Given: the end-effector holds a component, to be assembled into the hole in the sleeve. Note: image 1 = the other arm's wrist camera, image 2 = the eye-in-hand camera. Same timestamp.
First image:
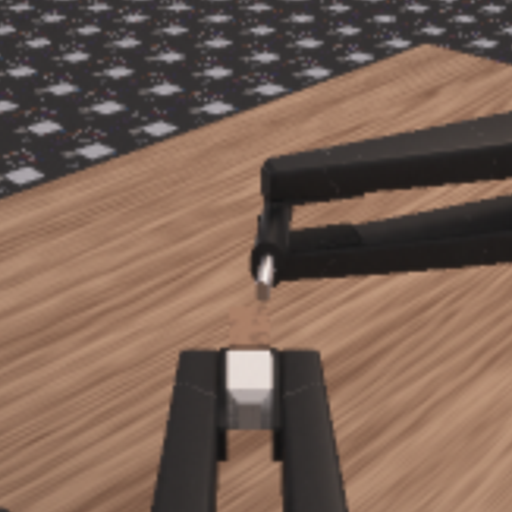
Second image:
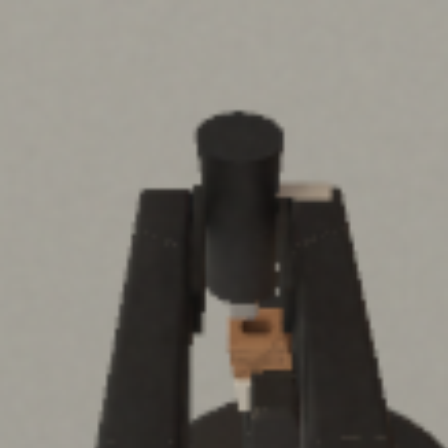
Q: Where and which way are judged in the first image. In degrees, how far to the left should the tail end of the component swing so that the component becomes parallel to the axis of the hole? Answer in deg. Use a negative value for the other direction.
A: 6
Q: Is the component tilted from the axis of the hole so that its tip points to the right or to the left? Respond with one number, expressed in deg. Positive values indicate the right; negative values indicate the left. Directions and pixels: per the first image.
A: -6
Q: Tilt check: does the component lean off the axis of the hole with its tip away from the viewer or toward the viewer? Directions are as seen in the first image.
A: toward
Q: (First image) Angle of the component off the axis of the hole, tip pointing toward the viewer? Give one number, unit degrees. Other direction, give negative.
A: 4
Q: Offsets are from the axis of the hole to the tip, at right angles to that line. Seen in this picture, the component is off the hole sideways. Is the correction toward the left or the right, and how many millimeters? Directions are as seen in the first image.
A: Toward the left, 2.4 mm
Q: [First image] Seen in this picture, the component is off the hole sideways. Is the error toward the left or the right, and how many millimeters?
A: Toward the right, 2.4 mm
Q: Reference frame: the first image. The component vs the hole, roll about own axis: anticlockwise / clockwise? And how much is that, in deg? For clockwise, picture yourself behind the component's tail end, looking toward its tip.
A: Unclear from this view: somewhere between 28° clockwise and 4° anticlockwise. A closer look or another angle would help.
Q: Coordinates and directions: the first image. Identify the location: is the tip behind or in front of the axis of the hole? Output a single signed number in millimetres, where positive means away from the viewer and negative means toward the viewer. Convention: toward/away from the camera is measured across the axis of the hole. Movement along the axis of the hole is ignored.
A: -1.6
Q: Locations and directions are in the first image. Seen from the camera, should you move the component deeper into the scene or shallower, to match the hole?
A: Deeper
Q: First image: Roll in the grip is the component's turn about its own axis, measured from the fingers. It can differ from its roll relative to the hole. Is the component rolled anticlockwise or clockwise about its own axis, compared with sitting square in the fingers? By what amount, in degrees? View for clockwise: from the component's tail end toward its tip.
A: Hard to tell from this view: probably between 19° clockwise and 14° anticlockwise. I'd look again from closer, or from another side.
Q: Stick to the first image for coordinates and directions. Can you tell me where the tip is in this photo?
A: (262, 292)
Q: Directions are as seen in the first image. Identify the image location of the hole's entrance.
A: (249, 326)
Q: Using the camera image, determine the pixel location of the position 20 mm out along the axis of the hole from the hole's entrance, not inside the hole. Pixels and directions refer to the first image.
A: (249, 265)
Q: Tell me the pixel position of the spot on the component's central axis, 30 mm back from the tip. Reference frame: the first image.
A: (276, 219)
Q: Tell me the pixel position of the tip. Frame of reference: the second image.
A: (242, 312)
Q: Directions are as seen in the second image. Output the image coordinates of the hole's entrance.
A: (257, 326)
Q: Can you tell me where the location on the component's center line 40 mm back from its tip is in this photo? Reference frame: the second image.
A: (240, 175)
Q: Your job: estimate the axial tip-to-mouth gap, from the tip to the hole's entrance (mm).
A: 8.5 mm
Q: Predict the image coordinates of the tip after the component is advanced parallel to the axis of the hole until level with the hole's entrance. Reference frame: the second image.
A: (246, 340)
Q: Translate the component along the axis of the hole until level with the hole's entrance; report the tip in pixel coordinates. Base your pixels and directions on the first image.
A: (263, 319)
